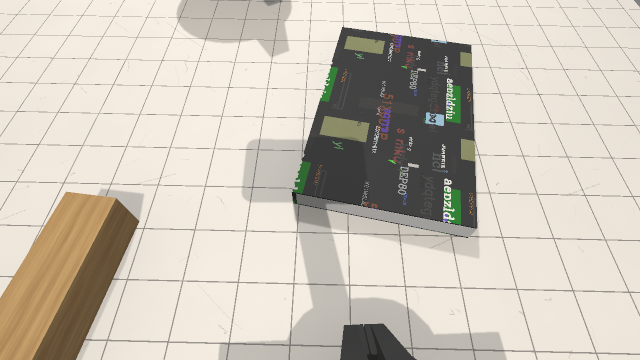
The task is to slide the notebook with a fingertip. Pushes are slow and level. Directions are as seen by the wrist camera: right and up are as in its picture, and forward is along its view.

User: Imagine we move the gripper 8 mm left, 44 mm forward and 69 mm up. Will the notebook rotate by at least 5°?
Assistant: Yes.

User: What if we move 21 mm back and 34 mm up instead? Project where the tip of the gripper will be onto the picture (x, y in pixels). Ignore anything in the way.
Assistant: (371, 256)
